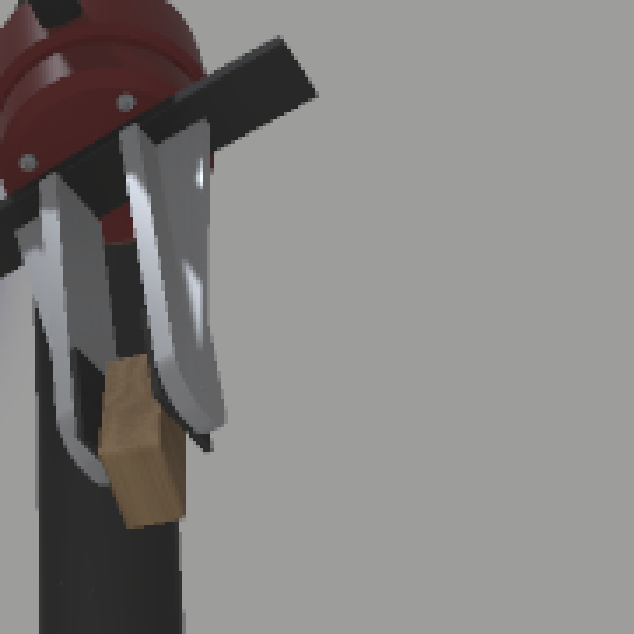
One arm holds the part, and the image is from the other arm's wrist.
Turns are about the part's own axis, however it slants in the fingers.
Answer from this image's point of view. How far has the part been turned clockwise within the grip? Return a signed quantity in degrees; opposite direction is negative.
18.3
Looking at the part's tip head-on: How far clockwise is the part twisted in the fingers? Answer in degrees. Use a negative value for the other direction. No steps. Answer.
18.3
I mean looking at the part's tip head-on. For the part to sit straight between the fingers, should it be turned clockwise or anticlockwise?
anticlockwise
